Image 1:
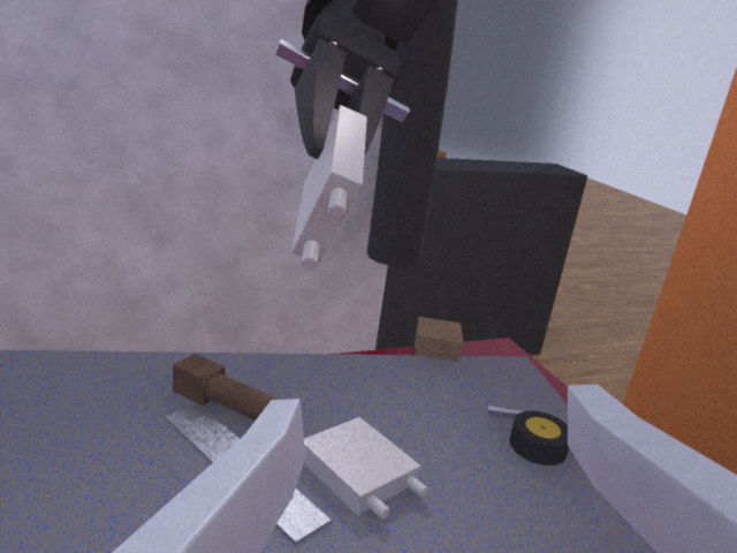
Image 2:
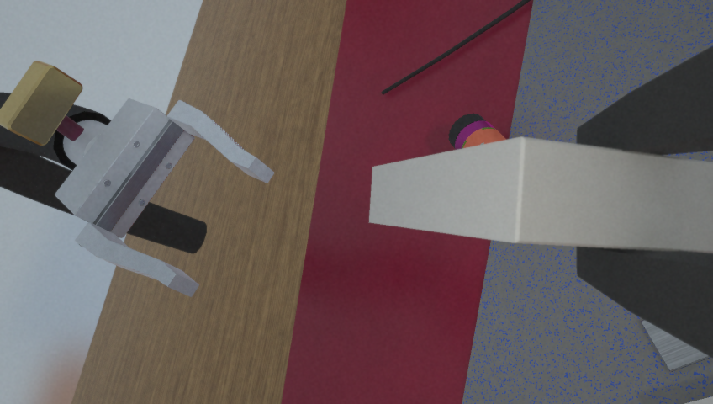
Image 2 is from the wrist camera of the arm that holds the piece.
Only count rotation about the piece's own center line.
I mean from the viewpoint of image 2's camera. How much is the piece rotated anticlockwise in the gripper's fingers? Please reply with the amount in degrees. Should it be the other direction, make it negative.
-4

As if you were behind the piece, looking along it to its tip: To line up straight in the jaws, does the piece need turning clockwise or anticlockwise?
anticlockwise

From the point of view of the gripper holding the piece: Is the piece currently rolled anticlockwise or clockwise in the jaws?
clockwise
